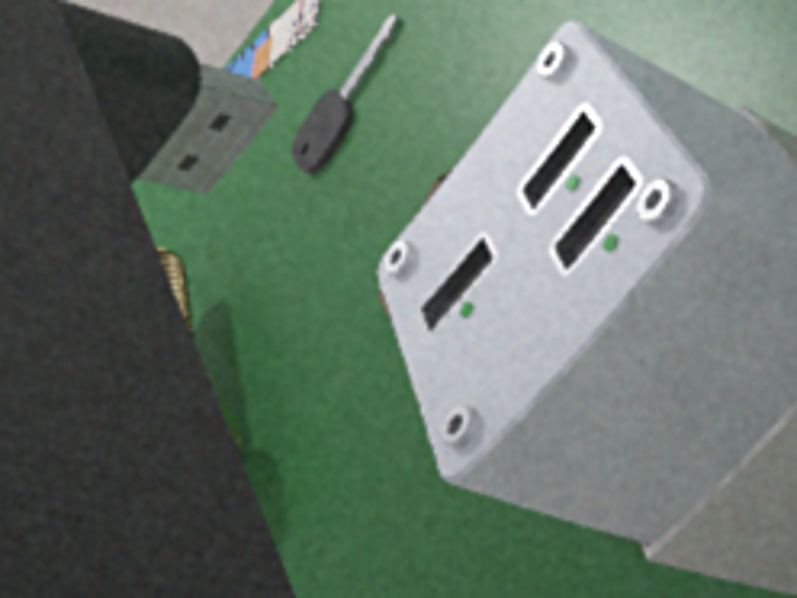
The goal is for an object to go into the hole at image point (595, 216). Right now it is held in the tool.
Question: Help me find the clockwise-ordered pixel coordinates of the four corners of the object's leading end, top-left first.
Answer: (259, 78), (280, 106), (208, 196), (190, 166)

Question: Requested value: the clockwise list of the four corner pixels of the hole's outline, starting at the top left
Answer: (622, 160), (639, 184), (566, 273), (552, 247)

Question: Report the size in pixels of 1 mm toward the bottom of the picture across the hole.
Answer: 9.1

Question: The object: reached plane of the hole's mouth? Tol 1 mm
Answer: no

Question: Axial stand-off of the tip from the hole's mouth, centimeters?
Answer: 4.45 cm

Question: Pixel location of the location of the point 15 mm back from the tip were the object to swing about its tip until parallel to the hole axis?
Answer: (107, 73)

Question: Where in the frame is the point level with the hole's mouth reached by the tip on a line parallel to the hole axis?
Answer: (551, 286)

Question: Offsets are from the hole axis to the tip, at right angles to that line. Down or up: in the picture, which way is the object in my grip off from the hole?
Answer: down

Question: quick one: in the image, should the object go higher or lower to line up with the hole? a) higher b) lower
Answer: a

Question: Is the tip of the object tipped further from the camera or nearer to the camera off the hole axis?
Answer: further

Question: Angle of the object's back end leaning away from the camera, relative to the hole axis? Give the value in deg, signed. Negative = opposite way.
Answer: -24

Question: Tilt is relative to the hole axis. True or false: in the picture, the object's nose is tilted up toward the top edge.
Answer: True

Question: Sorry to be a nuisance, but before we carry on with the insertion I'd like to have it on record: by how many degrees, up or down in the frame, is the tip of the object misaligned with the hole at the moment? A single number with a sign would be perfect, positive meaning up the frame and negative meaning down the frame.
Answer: +8°

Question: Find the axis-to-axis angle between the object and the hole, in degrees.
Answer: 25 degrees
